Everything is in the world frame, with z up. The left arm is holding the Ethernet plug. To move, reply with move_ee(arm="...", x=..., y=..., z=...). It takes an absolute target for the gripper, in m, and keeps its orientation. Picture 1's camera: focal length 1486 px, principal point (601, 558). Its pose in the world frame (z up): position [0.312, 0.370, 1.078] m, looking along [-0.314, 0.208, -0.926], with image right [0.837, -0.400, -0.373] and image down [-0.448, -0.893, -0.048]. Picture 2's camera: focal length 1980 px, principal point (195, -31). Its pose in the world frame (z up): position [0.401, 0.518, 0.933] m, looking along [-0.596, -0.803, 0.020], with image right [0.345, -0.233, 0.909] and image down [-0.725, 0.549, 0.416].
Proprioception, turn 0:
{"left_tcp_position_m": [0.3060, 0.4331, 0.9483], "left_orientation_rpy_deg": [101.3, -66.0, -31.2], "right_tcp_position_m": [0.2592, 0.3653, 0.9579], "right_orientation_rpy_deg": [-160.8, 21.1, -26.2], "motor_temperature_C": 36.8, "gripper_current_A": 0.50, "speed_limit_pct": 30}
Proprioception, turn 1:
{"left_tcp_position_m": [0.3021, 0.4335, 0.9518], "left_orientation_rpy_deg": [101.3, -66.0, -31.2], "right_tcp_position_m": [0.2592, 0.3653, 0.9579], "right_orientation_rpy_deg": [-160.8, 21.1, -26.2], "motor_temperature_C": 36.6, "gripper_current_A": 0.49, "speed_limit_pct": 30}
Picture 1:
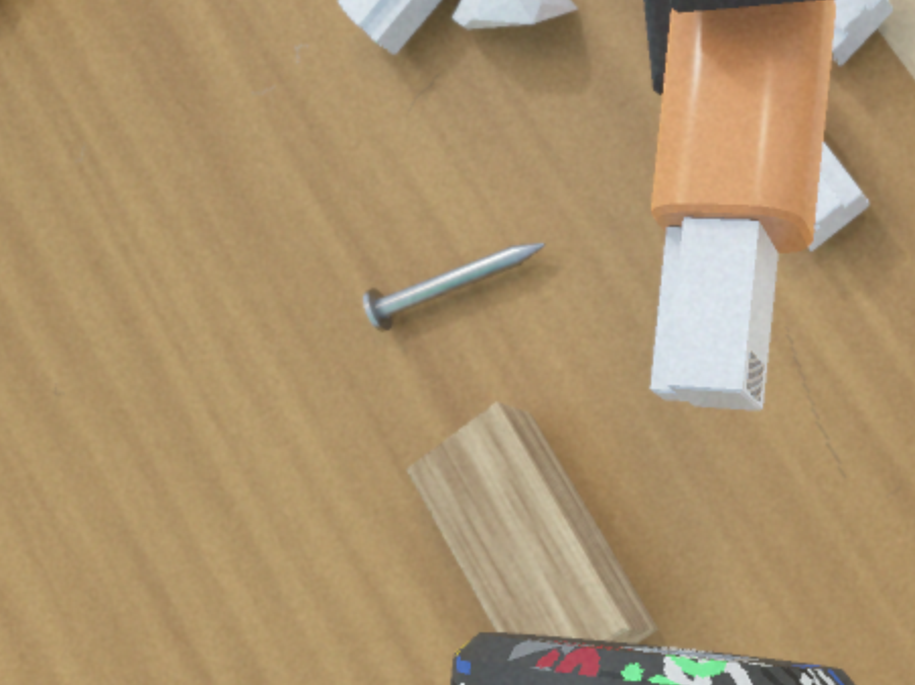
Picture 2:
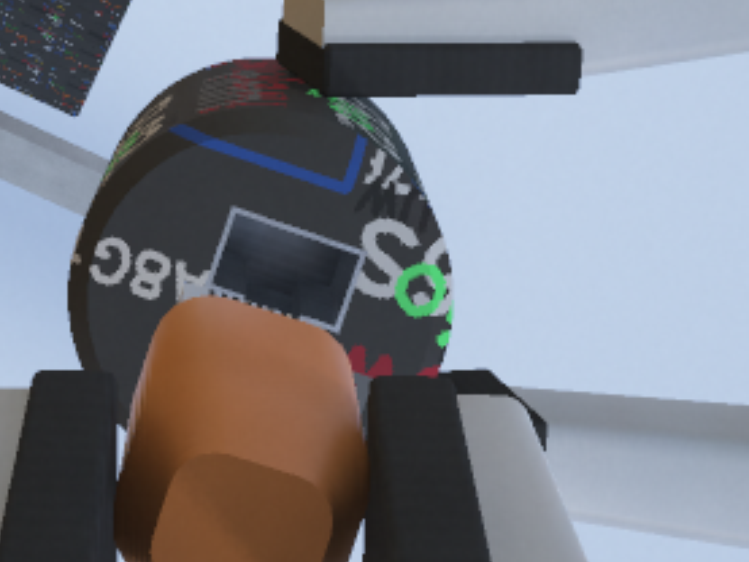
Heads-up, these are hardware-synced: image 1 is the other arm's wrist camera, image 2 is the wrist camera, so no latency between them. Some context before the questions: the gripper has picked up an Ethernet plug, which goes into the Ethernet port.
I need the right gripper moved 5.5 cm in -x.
move_ee(arm="right", x=0.2042, y=0.3653, z=0.9579)
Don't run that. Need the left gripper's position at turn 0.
[0.3060, 0.4331, 0.9483]
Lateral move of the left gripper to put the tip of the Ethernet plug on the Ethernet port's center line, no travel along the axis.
move_ee(arm="left", x=0.3038, y=0.4326, z=0.9550)
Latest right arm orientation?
[-160.8, 21.1, -26.2]
